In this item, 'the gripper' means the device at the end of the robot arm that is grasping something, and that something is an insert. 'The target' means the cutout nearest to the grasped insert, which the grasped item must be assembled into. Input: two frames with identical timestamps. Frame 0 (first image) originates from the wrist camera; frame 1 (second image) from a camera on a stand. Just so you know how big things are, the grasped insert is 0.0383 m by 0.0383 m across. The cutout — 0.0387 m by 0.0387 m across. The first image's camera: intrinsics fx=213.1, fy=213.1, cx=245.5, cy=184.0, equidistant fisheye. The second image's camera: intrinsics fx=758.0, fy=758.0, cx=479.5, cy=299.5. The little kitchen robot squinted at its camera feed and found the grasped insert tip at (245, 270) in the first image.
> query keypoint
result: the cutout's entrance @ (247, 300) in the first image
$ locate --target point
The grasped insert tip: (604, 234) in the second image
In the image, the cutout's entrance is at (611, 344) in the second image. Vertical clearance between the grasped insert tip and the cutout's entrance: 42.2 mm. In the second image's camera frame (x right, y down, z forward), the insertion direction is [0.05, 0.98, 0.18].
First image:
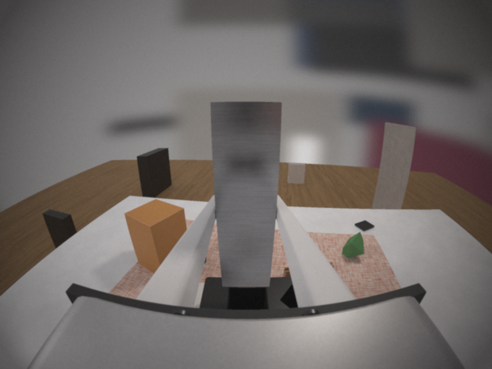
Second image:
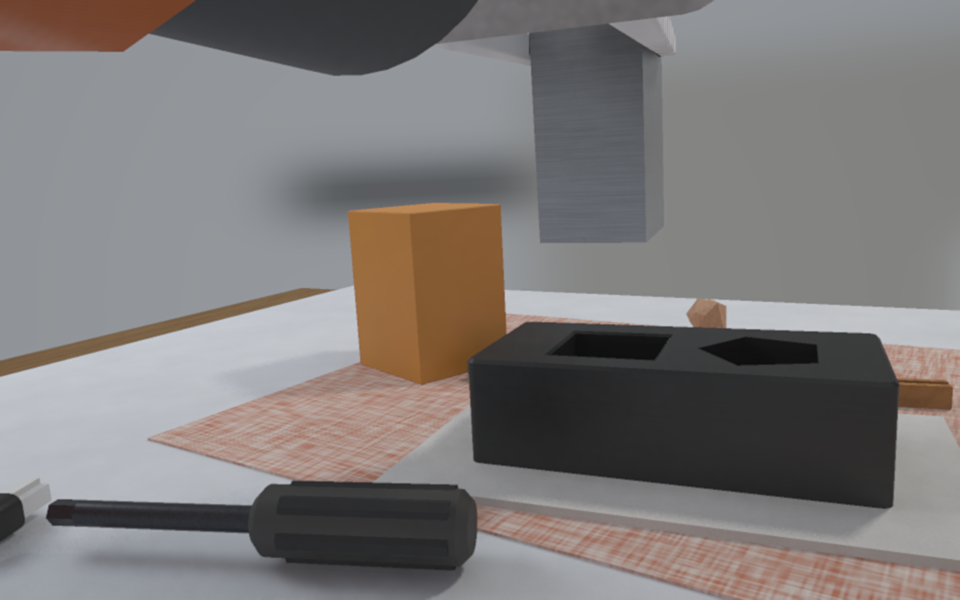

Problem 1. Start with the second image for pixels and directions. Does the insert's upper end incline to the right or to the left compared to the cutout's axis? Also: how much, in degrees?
Left, 1°
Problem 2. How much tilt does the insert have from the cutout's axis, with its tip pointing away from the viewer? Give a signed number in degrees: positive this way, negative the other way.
3
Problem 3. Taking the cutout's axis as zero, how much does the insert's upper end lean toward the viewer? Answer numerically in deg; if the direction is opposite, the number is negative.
3
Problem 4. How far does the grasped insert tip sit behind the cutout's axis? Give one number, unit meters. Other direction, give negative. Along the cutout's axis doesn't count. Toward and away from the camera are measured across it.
0.0011
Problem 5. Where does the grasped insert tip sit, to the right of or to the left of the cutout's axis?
Left
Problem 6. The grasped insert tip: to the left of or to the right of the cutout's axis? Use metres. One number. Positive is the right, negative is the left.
-0.0017
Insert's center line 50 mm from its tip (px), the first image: (245, 224)
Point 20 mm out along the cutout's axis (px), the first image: (247, 288)
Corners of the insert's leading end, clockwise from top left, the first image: (225, 256), (265, 256), (269, 286), (222, 286)
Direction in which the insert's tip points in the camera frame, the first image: [0.00, 0.93, 0.38]
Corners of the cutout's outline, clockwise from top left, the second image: (547, 354), (575, 331), (670, 334), (653, 359)
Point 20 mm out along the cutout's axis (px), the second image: (609, 293)
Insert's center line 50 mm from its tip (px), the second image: (599, 97)
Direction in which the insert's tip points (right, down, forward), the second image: [0.07, 0.97, 0.23]
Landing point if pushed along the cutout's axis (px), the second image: (606, 343)
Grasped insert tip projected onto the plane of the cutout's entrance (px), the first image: (245, 300)
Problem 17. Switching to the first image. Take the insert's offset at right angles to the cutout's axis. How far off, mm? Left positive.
1.9 mm
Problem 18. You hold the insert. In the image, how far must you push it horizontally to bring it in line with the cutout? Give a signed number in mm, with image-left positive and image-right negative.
-1.9 mm
